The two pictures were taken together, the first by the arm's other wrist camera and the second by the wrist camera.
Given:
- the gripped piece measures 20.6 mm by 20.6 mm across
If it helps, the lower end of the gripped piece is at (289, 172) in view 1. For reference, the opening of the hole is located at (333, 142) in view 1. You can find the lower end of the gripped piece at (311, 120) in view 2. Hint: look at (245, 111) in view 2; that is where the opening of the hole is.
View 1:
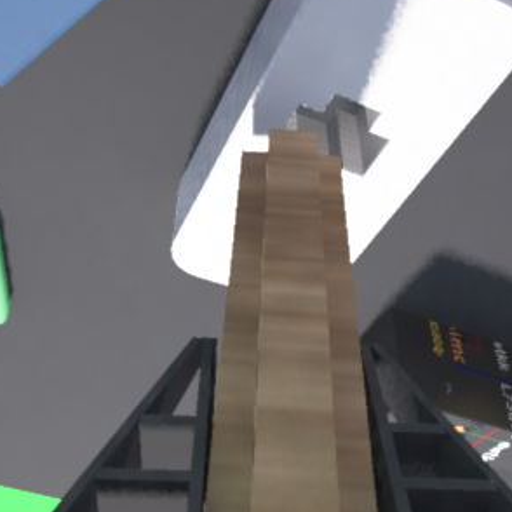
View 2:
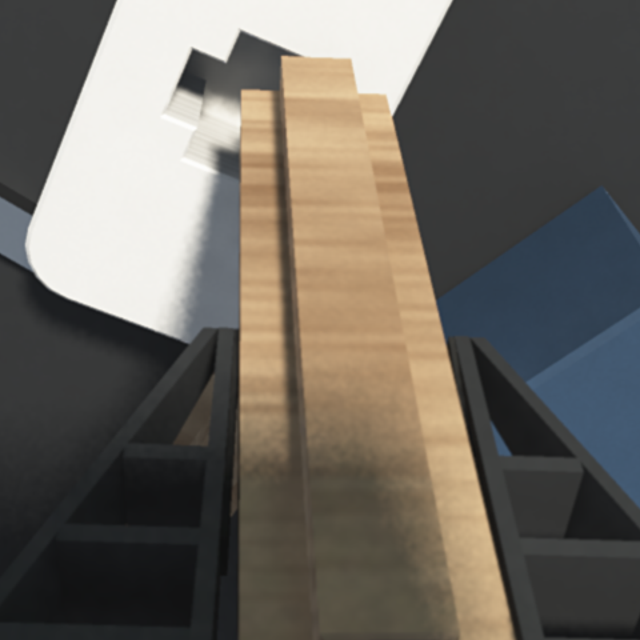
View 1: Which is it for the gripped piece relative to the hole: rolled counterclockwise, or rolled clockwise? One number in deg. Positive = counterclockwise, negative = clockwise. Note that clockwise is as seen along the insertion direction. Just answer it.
21
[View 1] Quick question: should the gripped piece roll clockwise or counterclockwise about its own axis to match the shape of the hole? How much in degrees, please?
21 degrees clockwise
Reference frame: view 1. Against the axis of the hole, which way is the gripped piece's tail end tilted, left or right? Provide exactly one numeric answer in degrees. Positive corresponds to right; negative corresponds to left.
-1
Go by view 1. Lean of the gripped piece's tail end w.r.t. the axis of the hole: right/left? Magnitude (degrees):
1 degree left
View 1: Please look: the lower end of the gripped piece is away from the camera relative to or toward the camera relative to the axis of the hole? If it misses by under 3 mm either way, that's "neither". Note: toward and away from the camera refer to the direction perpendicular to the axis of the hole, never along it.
neither
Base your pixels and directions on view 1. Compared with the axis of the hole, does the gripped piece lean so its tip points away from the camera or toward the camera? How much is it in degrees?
8 degrees away
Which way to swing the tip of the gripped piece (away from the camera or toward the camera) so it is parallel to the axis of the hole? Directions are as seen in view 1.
Toward
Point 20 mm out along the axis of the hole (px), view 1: (339, 206)
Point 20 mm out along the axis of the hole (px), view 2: (241, 164)
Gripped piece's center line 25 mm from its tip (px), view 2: (322, 218)
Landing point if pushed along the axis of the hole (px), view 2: (310, 101)
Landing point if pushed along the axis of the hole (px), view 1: (288, 147)
